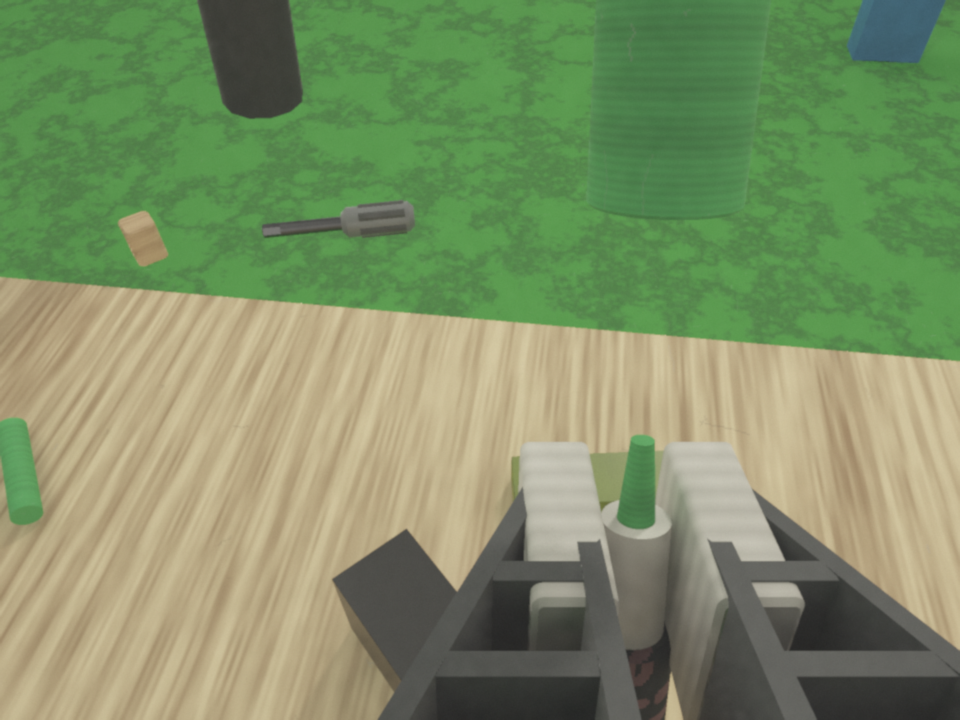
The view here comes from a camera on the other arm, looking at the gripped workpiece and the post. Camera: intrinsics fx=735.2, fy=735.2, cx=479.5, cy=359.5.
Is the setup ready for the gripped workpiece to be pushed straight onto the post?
Yes. It's lined up and straight, so guide it straight on.
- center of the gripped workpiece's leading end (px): (663,205)
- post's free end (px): (642,439)
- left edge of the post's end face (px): (630,438)
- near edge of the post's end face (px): (642,445)
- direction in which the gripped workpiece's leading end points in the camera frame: [0.01, 0.93, 0.38]
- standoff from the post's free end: 20 mm
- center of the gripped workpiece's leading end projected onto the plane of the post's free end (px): (642,439)
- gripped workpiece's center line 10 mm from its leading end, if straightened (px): (675,64)
